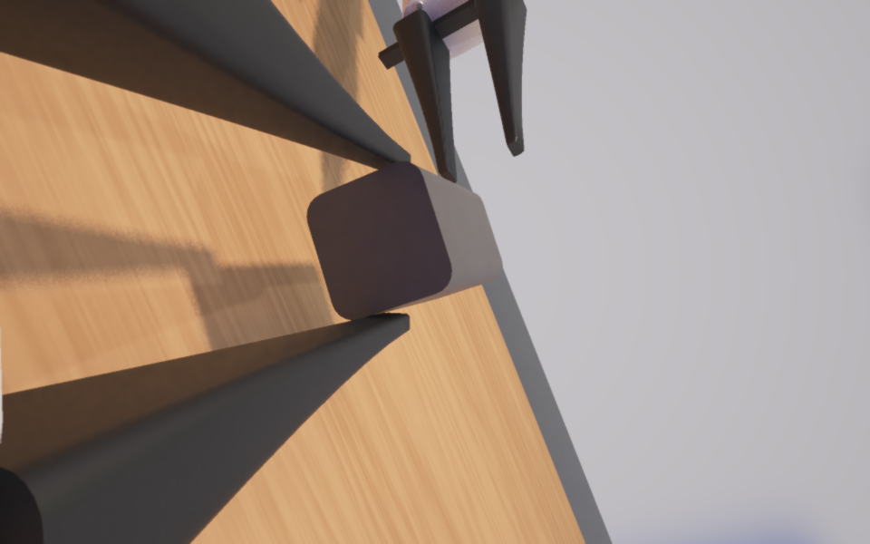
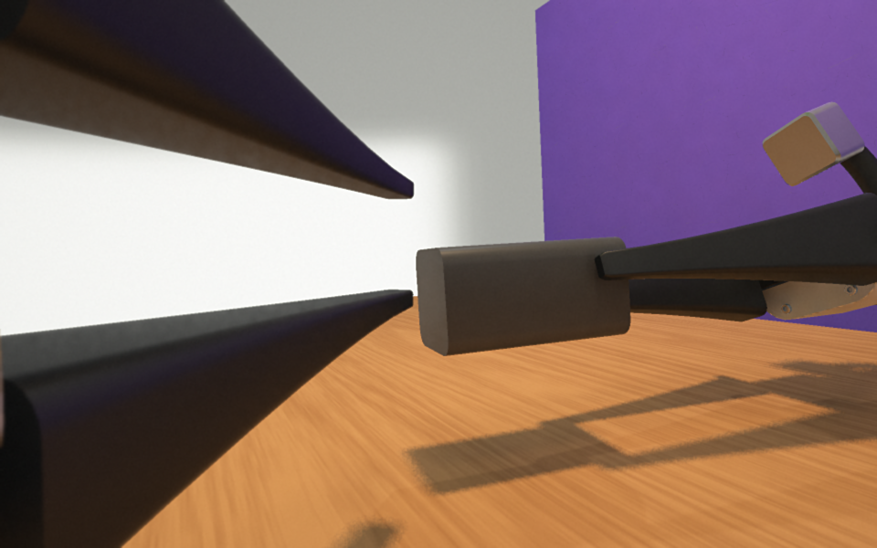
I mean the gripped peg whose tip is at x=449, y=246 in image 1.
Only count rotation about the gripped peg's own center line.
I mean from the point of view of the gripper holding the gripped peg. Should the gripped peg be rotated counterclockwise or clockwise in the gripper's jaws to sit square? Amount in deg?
19° clockwise
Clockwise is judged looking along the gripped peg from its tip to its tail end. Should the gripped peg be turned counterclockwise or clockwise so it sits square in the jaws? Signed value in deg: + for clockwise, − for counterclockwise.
-19
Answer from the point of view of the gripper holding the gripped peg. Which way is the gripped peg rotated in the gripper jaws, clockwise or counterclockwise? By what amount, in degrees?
19° counterclockwise
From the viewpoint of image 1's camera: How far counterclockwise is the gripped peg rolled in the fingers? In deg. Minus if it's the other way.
+19
